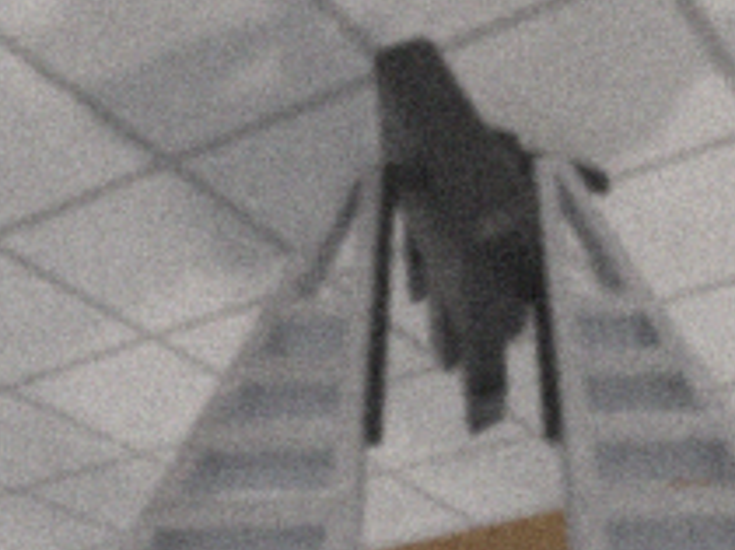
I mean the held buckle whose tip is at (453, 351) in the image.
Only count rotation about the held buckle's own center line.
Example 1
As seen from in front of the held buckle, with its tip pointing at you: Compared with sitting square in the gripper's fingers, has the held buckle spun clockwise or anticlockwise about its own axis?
Clockwise
